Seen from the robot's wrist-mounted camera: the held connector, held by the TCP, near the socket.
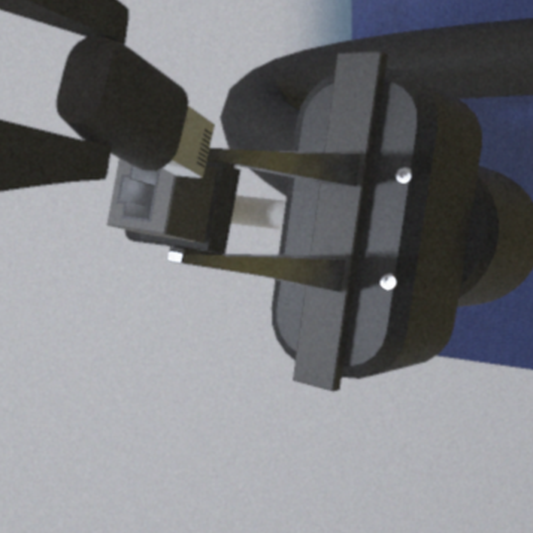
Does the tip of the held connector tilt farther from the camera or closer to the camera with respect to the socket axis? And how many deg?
Farther, 2.2 degrees
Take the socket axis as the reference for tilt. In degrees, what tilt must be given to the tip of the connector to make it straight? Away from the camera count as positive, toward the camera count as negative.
-2.2°
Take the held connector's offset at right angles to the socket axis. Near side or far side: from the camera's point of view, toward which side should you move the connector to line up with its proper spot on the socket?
Far side
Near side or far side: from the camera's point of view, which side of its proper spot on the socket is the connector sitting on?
Near side
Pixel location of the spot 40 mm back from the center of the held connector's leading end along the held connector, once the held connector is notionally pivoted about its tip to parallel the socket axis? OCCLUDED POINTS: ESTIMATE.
(70, 101)
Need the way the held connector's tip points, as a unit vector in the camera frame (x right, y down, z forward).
[0.60, 0.21, 0.77]
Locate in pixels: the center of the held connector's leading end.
(195, 150)
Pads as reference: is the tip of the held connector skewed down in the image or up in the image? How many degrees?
Down, 9.4 degrees
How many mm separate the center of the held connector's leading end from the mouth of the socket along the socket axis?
2.9 mm
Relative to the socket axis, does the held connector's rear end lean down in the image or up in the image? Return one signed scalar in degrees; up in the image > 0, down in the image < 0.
5.9
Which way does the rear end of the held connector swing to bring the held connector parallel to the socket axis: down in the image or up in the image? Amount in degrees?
Down, 5.9 degrees
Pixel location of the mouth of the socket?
(141, 191)
